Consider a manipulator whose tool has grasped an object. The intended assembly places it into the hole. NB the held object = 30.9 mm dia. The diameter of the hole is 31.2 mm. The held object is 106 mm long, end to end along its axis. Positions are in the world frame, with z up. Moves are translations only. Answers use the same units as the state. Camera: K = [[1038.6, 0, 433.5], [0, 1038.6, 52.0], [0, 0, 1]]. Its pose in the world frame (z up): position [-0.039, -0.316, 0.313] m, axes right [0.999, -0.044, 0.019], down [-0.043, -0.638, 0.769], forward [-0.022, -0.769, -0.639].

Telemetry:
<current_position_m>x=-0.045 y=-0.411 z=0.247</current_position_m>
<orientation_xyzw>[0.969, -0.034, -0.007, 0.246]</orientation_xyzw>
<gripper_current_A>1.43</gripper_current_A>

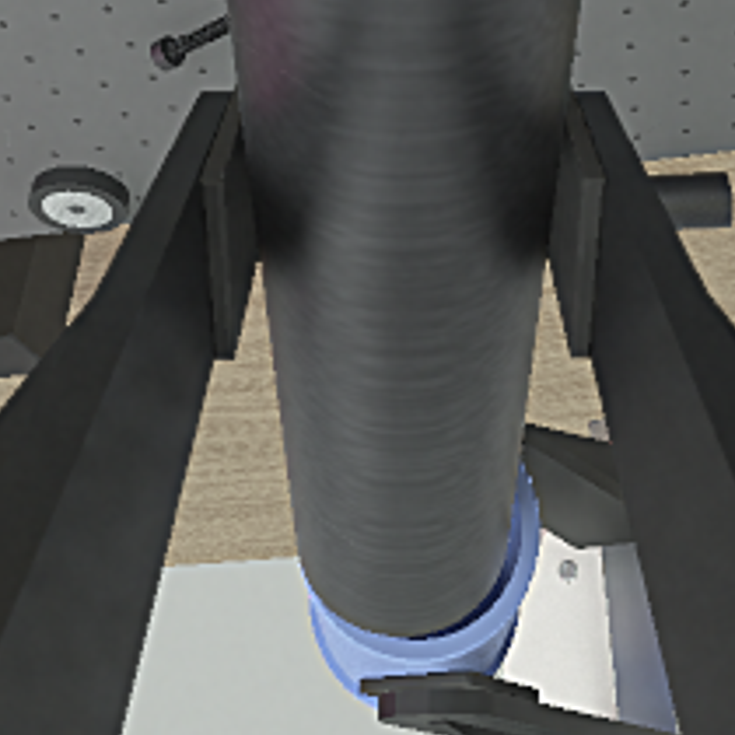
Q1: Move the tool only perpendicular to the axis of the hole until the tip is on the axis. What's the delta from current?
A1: x=0.002 y=0.000 z=-0.002
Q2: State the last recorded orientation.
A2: [0.969, -0.034, -0.007, 0.246]
